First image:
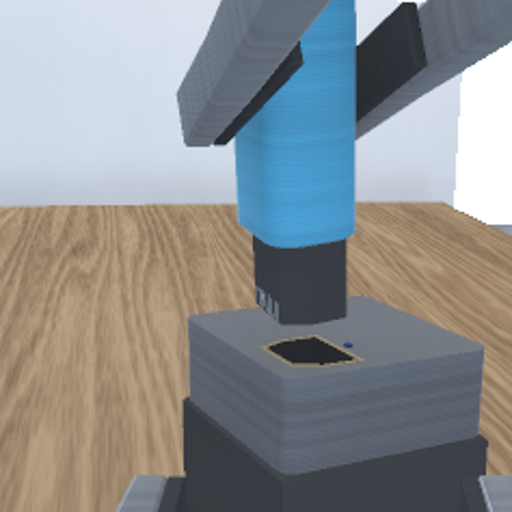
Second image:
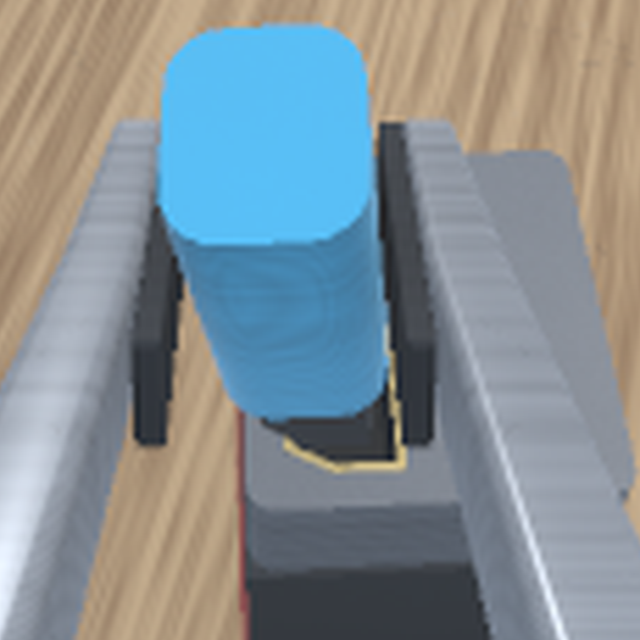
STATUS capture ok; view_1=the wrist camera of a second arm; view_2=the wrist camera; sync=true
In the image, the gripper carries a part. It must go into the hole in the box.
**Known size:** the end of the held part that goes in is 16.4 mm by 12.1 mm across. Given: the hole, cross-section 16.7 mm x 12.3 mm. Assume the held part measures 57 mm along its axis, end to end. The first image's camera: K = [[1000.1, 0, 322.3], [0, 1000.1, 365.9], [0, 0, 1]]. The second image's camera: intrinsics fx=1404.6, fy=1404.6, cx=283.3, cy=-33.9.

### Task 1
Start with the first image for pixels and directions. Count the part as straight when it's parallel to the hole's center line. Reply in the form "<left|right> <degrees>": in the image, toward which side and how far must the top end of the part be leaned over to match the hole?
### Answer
right 2
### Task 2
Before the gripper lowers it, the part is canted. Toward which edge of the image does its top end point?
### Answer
Left
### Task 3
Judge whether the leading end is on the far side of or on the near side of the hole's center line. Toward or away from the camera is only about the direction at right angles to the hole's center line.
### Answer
near side
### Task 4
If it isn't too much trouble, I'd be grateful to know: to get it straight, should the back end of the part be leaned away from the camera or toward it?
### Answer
Away
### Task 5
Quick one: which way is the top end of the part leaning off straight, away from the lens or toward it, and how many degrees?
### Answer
Toward the lens, 9°
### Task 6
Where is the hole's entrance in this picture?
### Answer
(307, 351)
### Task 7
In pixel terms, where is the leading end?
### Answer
(297, 308)
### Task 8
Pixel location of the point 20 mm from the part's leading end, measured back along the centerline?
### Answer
(295, 203)
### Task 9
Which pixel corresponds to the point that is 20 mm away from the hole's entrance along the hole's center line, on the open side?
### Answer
(309, 248)
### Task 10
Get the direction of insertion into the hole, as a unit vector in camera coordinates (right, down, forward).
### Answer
[-0.02, 0.95, 0.31]
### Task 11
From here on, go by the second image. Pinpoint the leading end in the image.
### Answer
(315, 375)
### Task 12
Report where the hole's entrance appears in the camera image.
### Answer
(340, 396)
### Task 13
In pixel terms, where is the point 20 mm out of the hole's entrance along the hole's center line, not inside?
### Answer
(346, 312)
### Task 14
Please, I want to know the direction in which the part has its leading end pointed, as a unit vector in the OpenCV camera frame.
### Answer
[0.09, 0.59, 0.80]
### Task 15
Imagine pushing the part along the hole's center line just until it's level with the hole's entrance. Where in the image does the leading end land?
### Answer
(313, 412)
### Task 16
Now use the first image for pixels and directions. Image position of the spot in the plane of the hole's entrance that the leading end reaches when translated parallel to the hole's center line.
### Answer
(297, 356)
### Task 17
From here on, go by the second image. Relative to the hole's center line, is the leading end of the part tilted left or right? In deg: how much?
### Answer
5° right
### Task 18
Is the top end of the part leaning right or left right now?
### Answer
Left
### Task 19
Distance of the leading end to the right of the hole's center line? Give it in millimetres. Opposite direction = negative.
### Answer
-3.1
